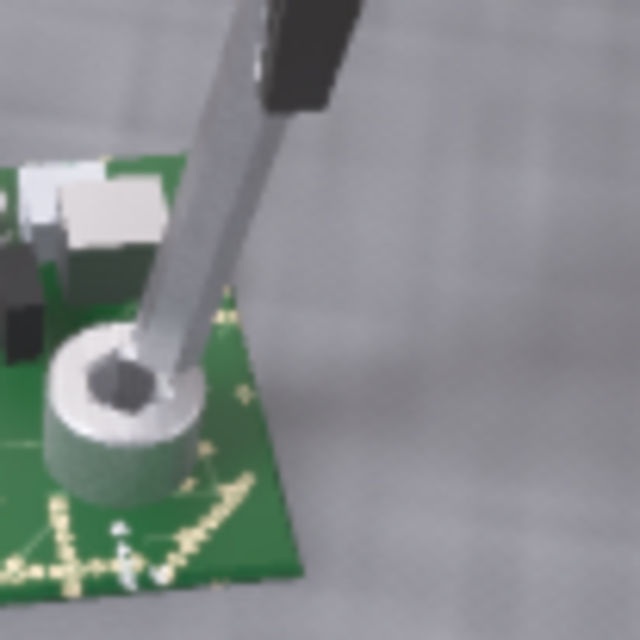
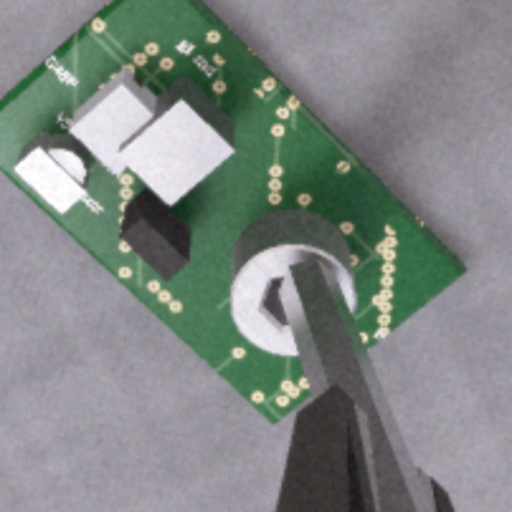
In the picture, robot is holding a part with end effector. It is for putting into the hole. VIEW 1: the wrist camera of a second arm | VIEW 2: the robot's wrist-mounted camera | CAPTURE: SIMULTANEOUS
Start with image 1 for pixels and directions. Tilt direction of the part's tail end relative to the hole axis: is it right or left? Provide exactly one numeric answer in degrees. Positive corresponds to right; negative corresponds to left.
8

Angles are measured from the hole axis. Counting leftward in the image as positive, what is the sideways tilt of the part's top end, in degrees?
-8°

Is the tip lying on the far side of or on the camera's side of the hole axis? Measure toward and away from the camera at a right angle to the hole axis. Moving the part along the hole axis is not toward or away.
Far side

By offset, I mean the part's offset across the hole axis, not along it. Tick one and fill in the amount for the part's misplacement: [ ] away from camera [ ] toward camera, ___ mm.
Away from camera, 2.5 mm

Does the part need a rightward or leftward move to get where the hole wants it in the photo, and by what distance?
Leftward, 3.1 mm

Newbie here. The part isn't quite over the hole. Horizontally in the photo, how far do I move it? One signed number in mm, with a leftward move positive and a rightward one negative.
+3.1 mm

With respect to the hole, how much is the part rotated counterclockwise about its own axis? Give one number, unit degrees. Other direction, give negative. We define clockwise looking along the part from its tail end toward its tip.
-1

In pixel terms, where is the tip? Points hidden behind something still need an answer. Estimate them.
(163, 352)

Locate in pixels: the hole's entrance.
(127, 380)

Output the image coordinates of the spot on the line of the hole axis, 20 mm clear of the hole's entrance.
(147, 221)

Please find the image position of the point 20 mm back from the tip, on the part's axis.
(218, 193)

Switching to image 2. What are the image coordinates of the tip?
(307, 283)

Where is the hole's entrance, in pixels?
(293, 302)

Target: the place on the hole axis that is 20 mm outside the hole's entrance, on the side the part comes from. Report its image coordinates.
(299, 400)

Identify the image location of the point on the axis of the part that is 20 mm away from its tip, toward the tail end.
(337, 367)

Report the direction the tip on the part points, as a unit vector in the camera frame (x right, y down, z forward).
[-0.12, -0.20, 0.97]

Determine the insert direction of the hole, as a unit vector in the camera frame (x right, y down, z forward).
[0.00, -0.27, 0.96]

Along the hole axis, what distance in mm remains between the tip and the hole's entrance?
1.7 mm

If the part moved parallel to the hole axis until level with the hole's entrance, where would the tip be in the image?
(306, 276)

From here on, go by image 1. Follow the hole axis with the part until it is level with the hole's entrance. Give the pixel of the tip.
(161, 365)

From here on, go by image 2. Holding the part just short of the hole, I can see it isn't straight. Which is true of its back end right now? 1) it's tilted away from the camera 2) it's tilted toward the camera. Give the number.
2
